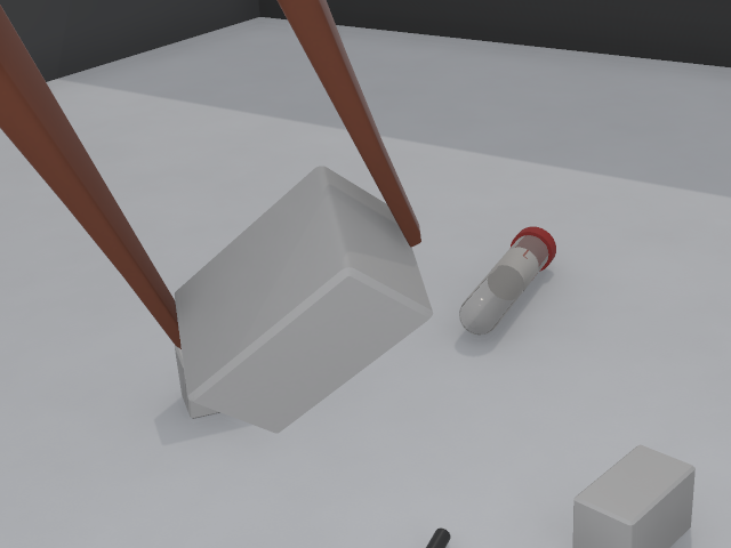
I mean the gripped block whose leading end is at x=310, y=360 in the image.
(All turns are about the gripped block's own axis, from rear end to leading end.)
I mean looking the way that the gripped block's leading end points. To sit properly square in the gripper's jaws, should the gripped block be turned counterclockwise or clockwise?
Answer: counterclockwise

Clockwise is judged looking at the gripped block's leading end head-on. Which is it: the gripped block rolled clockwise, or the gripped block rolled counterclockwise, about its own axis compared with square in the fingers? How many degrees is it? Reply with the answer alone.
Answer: counterclockwise, 20°

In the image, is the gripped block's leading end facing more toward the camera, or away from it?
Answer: toward
